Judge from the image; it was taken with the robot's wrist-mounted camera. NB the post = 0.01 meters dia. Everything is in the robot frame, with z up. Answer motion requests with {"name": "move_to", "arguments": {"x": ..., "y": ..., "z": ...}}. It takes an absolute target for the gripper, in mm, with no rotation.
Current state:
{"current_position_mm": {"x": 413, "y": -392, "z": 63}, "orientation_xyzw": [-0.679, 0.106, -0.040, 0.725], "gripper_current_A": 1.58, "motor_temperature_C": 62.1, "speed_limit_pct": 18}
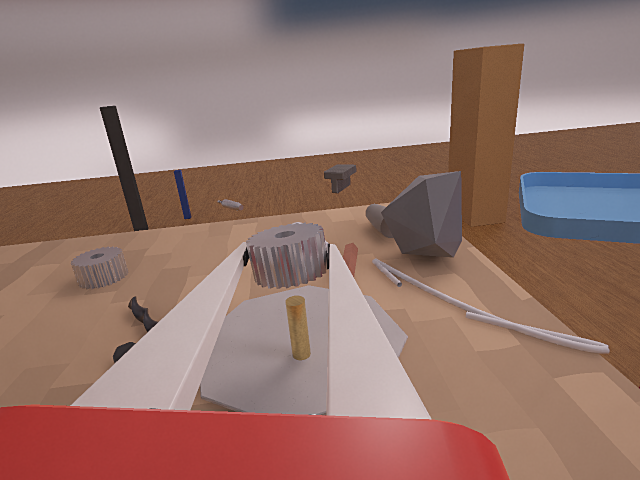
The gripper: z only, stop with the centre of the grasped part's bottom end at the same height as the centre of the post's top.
{"name": "move_to", "arguments": {"x": 413, "y": -392, "z": 47}}
